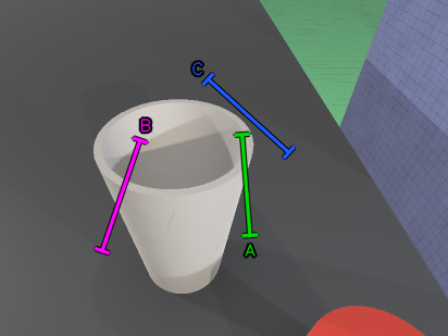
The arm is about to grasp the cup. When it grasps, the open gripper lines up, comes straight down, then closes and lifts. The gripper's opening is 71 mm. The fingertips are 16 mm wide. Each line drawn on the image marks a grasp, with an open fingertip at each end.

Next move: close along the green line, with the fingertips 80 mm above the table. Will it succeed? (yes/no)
no
